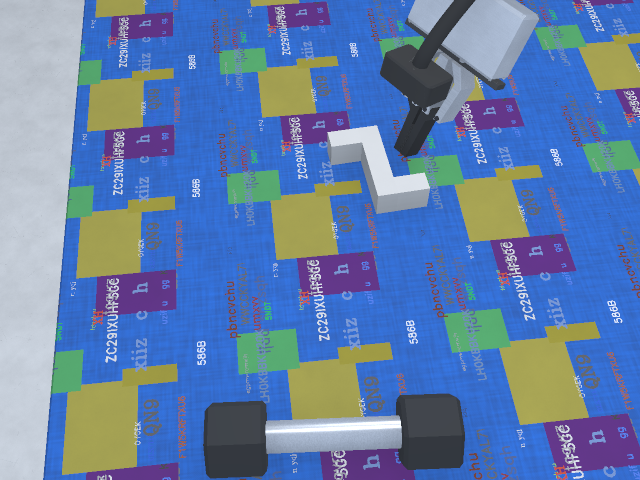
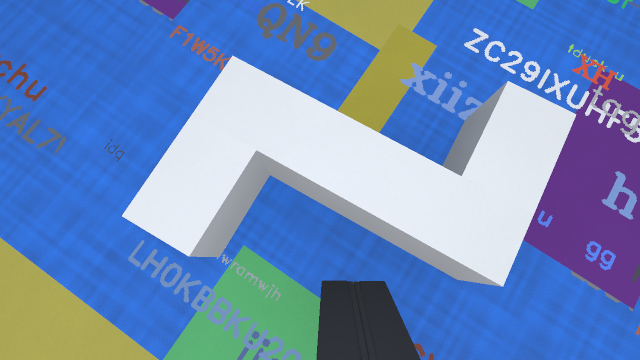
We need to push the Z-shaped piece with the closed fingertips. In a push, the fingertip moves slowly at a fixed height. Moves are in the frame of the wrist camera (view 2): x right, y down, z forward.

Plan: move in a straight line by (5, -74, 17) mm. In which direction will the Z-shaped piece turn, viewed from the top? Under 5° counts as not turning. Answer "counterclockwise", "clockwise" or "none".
counterclockwise
